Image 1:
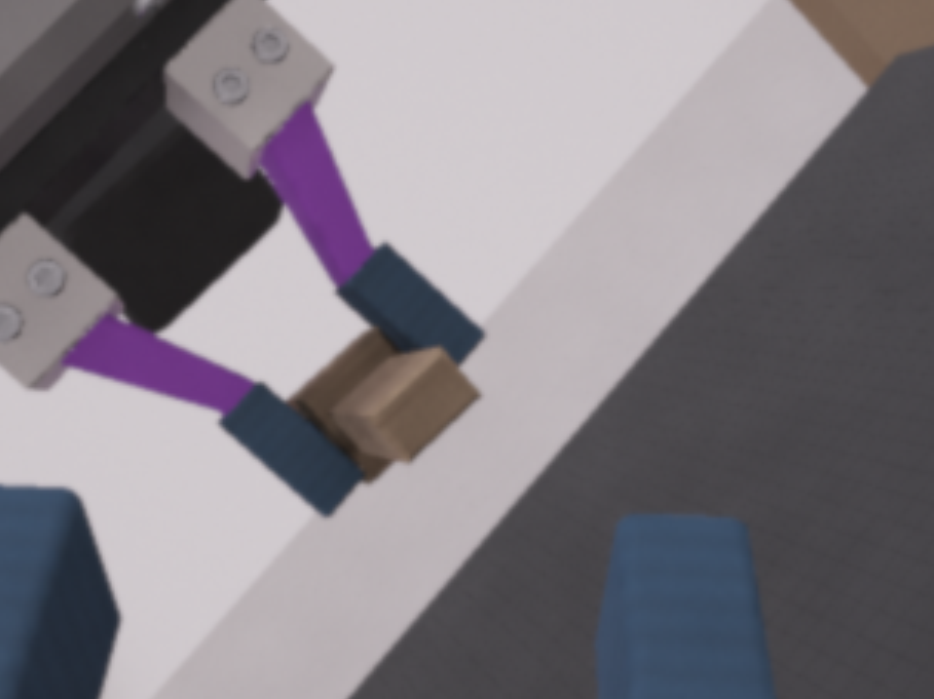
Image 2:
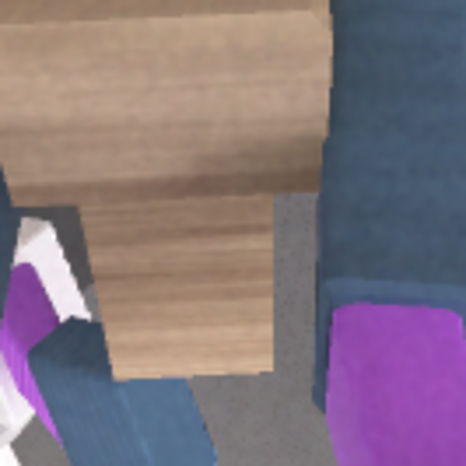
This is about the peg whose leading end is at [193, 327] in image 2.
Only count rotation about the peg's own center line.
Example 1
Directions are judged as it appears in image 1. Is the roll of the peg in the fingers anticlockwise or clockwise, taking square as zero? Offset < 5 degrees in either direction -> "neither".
Clockwise

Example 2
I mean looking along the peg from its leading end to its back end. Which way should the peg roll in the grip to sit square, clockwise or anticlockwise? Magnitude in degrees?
Anticlockwise, 6 degrees
